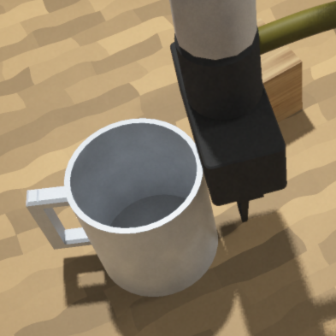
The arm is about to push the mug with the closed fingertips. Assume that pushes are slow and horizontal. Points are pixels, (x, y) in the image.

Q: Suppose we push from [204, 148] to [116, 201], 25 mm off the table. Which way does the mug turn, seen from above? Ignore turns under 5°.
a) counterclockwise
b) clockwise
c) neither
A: a
